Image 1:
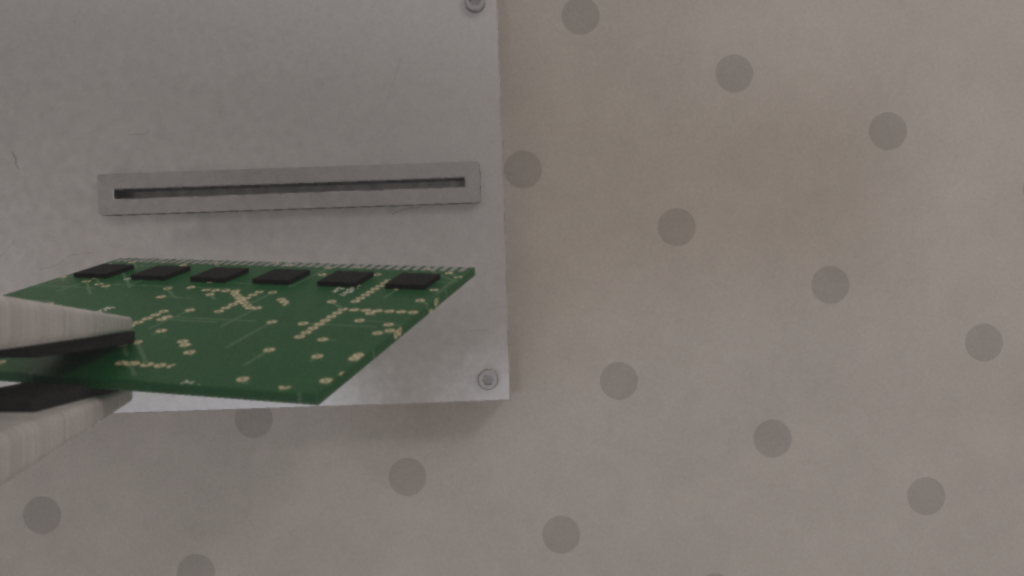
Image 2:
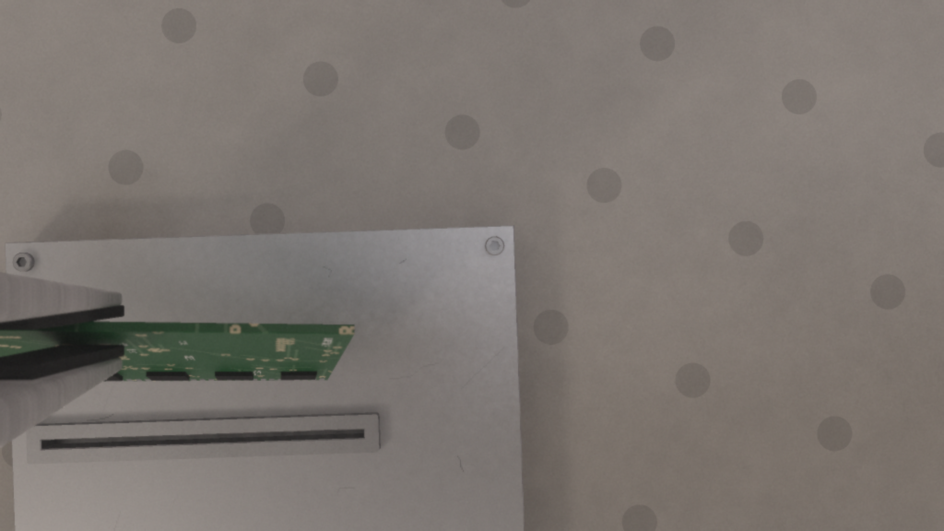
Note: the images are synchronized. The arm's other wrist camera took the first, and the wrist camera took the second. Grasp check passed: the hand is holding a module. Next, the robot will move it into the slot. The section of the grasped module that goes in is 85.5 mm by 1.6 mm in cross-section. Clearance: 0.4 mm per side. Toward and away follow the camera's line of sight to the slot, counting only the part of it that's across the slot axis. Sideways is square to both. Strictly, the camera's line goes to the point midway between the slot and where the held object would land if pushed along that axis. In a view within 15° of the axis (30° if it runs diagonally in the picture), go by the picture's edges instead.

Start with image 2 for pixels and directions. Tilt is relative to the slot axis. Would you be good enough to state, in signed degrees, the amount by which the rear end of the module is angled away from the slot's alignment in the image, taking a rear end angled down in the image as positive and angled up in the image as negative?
-7°
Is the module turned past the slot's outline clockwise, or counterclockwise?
clockwise
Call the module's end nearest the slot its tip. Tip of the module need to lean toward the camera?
Yes
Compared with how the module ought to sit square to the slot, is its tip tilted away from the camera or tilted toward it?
Away from the camera
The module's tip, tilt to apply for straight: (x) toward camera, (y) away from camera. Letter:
x
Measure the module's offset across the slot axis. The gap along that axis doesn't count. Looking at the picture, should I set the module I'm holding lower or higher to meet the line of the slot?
lower
